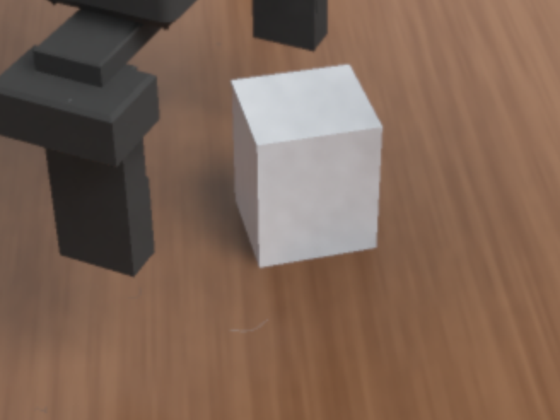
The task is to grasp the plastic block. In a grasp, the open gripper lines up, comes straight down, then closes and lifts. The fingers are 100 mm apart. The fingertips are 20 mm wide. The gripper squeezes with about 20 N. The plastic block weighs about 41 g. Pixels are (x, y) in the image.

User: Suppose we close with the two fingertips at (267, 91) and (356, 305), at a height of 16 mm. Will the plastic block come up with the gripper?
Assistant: Yes
